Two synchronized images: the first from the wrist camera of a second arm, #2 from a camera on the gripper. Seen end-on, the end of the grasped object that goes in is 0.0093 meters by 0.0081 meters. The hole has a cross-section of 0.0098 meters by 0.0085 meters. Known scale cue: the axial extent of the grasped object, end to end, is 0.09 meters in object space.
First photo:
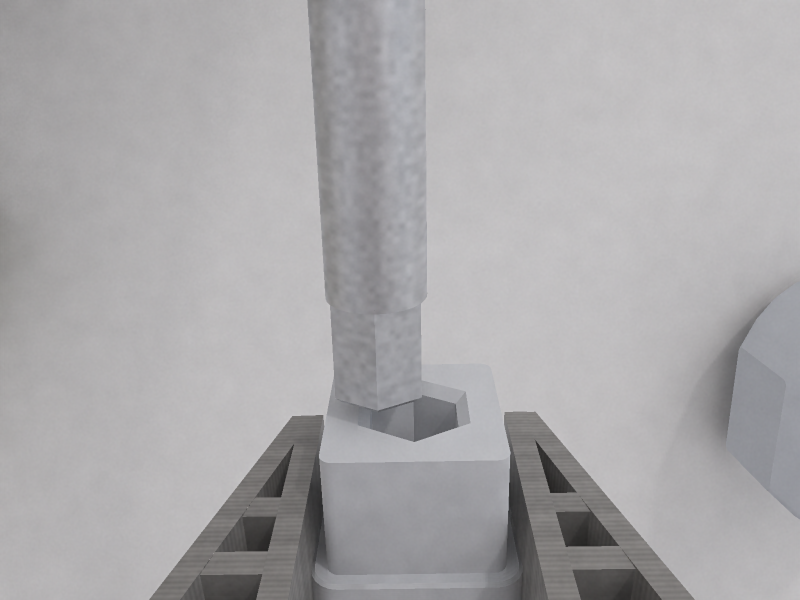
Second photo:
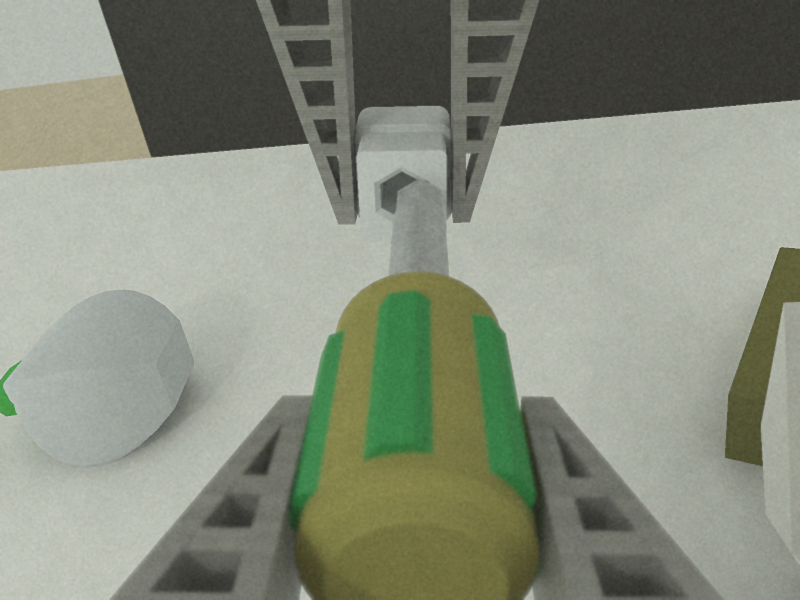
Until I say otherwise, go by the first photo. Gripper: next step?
Shift the grasped object 3.2 mm to the right. Then slide it straight in.
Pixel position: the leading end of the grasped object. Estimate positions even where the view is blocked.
(379, 391)
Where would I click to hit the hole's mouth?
(413, 407)
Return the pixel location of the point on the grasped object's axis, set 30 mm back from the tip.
(368, 67)
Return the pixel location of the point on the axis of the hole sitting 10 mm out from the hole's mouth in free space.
(411, 313)
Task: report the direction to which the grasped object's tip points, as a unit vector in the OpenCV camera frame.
[0.02, 0.93, 0.37]
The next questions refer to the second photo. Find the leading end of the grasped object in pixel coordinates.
(419, 201)
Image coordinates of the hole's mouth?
(402, 197)
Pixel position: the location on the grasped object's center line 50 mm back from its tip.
(418, 342)
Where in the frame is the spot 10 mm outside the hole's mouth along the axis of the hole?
(401, 217)
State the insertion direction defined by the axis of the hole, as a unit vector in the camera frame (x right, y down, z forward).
[0.02, -0.48, 0.88]
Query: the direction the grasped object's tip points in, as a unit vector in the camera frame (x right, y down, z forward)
[0.03, -0.48, 0.87]
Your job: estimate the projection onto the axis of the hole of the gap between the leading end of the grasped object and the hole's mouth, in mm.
1.9 mm
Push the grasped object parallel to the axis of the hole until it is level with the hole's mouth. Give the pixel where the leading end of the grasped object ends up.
(419, 197)
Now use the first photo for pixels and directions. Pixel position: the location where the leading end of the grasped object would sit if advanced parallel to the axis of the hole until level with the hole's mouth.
(380, 407)
